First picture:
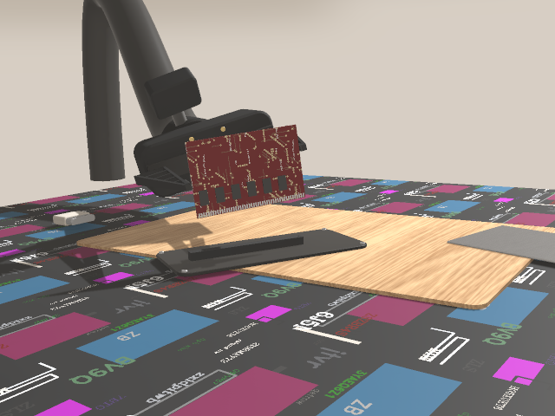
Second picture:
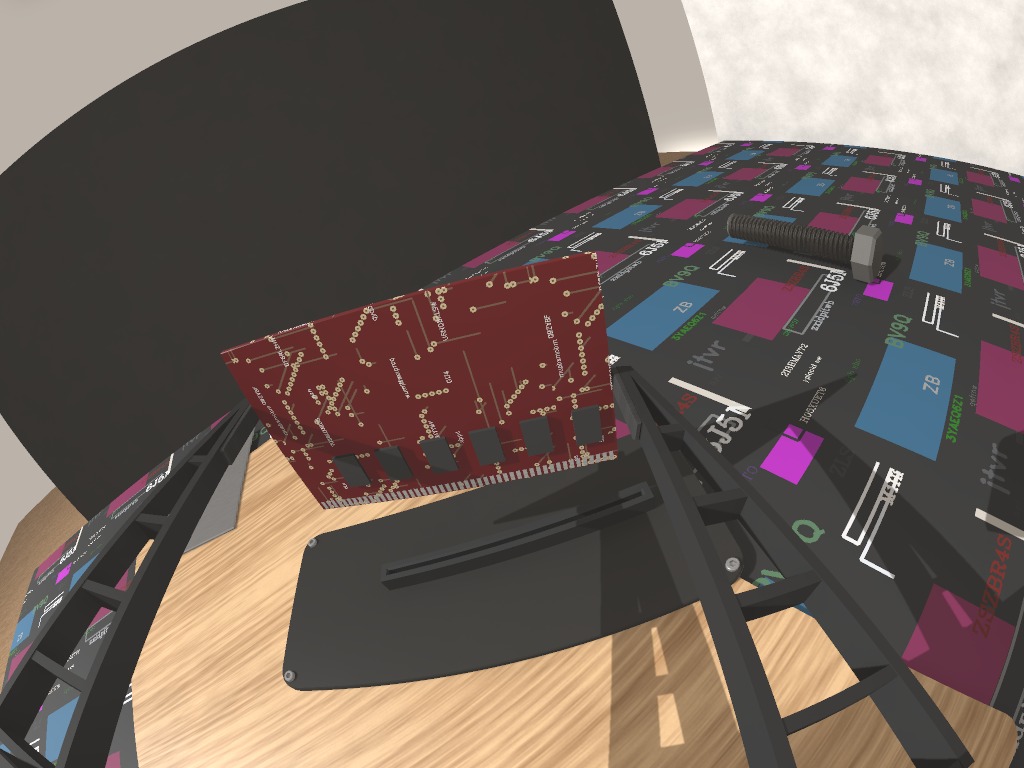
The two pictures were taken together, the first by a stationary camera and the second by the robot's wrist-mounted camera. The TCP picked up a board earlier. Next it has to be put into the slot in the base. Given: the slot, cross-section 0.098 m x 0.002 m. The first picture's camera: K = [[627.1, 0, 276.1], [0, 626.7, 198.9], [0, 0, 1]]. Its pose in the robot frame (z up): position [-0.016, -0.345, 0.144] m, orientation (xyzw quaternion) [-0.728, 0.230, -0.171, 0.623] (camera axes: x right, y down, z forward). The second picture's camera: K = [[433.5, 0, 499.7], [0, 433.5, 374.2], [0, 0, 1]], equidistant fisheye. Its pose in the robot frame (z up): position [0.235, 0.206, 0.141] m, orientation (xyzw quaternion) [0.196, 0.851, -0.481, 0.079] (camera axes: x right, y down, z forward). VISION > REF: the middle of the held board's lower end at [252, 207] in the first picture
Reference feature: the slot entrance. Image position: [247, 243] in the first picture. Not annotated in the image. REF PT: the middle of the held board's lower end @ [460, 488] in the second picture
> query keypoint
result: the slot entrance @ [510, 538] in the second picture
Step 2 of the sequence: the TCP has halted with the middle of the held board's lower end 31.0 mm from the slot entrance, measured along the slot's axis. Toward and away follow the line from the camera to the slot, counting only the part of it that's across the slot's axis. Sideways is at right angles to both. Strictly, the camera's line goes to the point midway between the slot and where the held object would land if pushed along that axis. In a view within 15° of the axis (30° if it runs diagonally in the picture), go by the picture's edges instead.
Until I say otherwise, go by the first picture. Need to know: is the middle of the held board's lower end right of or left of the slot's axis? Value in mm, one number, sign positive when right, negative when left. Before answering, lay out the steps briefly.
Bottom at [252, 207], slot at [247, 243]
Gap along the axis ≈ 31.0 mm
Pushed straight in, it lands at [254, 242]
Its miss has a component of 6.8 px right
Scale that way ≈ 1.16 px/mm
Offset = 6.8 / 1.16 = 5.9 mm
Answer: 5.9

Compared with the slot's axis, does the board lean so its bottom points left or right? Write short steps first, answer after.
Bottom at [252, 207]
50 mm back along its center line: [244, 149]
If it were straight, that would be at [250, 149]
The difference has a component of 5.9 px left
At about 1.19 px/mm, that's 5.9 / 1.19 = 5.0 mm
Its rear end leans asin(5.0 / 50) = 6° that way, so its bottom points right
Answer: Right

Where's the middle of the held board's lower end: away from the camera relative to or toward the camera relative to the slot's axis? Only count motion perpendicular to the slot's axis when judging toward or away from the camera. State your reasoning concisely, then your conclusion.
The first picture: bottom at [252, 207], slot at [247, 243]
The second picture: bottom at [460, 488], slot at [510, 538]
Let g be the gap along the axis, d the offset away from the first picture's camera, and s the offset to the right in the first picture
s ≈ 5.9 mm
In the first picture it looks 30.6 mm out along the axis: 0.97 g + 0.23 d = 30.6
In the second picture it looks 20.9 mm out along the axis: 0.62 g - 0.62 d + 0.48 s = 20.9
Solving: g = 31.1 mm, d = 1.9 mm
Answer: Away

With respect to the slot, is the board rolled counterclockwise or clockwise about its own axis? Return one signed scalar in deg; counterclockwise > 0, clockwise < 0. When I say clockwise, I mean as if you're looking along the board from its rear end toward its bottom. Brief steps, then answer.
Across its bottom, its midline runs from [200, 218] to [302, 197]
Matched to the slot, that would run from [201, 218] to [300, 196]
So it's rolled about 6° clockwise
Answer: -6

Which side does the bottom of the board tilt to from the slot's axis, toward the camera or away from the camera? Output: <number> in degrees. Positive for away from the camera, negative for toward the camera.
1

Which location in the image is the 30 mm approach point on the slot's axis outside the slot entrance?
[245, 209]

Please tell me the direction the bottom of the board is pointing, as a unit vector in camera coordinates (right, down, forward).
[0.14, 0.97, 0.18]

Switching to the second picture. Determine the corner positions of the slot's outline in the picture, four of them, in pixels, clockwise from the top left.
[392, 568], [635, 492], [637, 496], [392, 572]

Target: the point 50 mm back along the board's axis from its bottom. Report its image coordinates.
[401, 353]

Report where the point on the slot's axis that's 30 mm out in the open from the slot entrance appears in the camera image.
[480, 485]

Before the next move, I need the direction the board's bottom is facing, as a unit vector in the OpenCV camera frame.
[0.23, 0.80, 0.55]

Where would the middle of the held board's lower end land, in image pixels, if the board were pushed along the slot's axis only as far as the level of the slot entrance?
[493, 542]

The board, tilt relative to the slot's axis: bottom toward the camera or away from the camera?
Away

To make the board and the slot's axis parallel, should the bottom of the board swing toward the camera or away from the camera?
Toward
